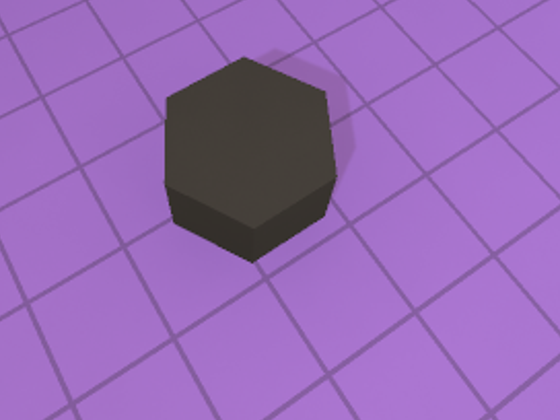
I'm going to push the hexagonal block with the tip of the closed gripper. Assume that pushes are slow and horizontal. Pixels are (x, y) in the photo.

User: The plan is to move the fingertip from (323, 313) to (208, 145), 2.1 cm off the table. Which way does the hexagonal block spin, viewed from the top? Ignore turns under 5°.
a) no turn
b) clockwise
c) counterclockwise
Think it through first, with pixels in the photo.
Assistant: In the photo, it goes mostly up.
The center of mass is at (247, 159). Projected to the push's height, it's at (248, 144).
The push's line passes left of the center of mass.
Pushing up, left of the center of mass, turns it clockwise.
Answer: b
